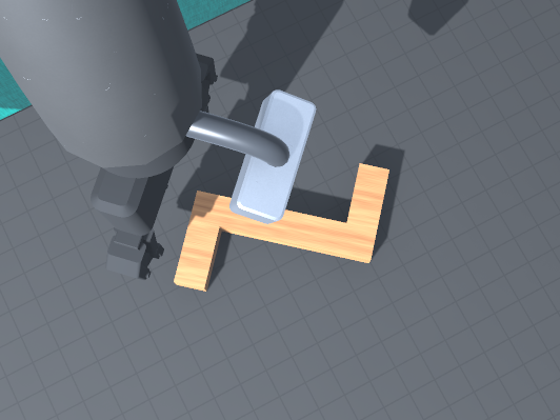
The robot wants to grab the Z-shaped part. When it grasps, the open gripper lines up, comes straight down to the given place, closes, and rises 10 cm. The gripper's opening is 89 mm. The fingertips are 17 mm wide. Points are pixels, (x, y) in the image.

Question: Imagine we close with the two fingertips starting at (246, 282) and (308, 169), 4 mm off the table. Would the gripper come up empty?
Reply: No.
